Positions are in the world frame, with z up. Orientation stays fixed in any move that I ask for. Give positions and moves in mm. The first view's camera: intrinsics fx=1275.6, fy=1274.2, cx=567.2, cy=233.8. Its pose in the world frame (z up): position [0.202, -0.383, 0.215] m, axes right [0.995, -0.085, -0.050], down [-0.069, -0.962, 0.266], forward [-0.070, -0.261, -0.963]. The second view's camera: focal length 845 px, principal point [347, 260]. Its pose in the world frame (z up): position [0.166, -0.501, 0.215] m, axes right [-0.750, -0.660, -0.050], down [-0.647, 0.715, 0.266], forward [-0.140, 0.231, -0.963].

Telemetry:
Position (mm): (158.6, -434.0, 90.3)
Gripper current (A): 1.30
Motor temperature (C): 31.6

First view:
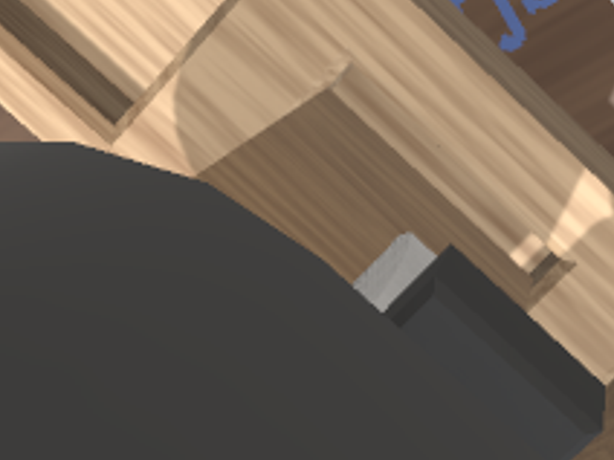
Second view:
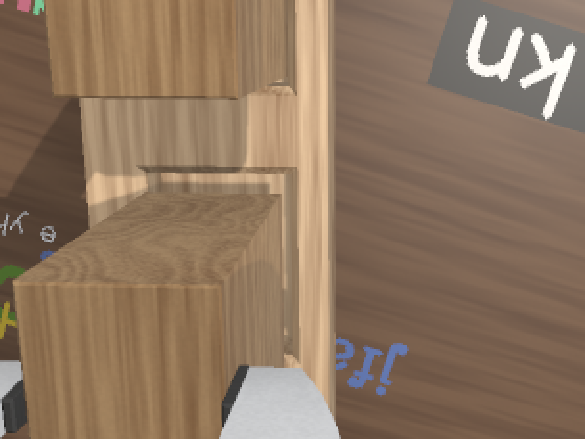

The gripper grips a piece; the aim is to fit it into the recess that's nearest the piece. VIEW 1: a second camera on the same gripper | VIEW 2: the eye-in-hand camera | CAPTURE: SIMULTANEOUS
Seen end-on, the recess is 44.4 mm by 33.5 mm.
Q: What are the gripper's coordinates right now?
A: (158.6, -434.0, 90.3)

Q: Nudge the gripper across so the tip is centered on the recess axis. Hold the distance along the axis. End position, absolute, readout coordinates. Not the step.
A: (159.9, -434.2, 90.3)
